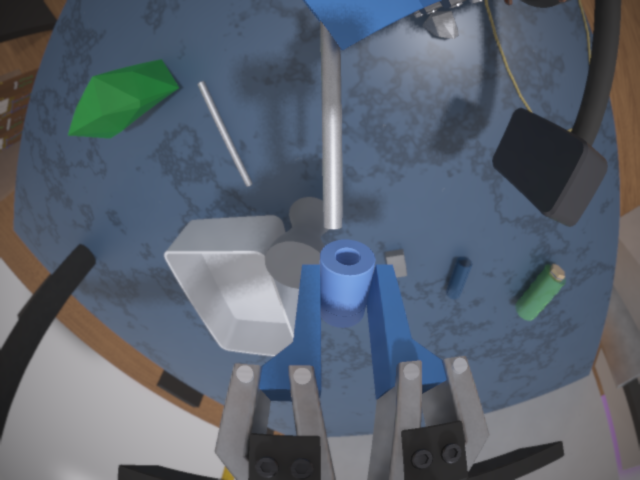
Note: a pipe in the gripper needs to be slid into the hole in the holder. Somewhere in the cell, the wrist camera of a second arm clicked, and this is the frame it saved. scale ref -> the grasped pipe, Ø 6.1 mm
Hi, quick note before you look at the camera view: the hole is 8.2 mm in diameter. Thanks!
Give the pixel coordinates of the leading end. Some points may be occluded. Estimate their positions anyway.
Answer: [332, 226]
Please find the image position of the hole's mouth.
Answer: [347, 256]
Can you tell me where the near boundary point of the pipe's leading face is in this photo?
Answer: [332, 229]
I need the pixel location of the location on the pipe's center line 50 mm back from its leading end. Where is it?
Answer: [331, 70]
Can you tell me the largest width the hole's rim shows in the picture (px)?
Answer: 24 px
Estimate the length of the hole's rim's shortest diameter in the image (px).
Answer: 16 px
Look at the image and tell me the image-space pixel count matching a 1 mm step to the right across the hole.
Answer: 2.9
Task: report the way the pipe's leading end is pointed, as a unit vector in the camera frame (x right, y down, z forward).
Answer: [0.02, 0.94, 0.33]
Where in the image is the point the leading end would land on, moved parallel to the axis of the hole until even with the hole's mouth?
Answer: [331, 248]
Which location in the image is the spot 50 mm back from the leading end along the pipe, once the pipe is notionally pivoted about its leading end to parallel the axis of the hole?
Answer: [340, 65]
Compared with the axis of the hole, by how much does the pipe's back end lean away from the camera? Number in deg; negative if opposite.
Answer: 19
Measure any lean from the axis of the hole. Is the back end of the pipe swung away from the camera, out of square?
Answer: Yes
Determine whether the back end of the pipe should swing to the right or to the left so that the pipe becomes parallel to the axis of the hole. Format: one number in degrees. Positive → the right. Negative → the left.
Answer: 4
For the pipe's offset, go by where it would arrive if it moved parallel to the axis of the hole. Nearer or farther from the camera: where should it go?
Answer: nearer
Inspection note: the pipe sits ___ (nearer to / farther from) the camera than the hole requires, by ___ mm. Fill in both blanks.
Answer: Farther from, 3.0 mm
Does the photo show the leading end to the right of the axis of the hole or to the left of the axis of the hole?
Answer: left
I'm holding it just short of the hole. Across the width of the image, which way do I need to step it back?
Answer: To the right.
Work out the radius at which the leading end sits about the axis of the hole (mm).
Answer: 6.6 mm
